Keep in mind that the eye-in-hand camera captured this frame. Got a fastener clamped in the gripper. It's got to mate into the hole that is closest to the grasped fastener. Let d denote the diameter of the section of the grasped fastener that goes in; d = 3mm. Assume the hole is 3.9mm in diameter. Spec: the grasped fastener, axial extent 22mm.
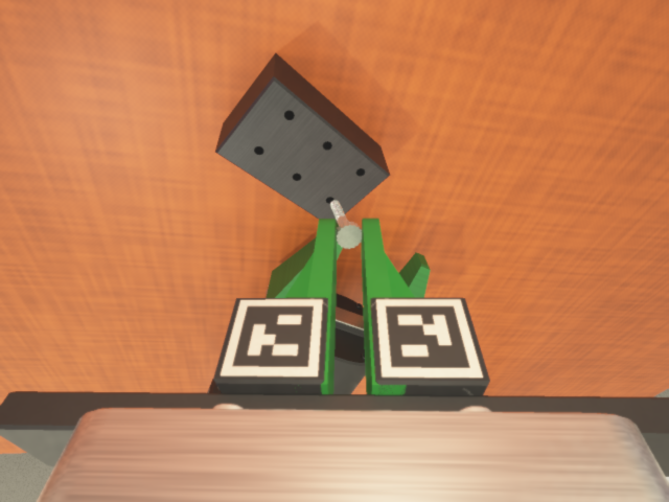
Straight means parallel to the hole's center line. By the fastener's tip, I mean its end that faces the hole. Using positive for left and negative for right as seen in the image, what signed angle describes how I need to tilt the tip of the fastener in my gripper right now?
-7°
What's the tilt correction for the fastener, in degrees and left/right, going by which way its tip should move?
7° right
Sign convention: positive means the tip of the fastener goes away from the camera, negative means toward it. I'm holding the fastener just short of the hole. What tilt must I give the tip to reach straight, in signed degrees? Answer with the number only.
-14
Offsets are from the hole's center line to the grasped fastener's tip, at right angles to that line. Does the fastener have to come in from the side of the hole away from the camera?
No
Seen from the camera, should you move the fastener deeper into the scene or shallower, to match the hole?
Deeper
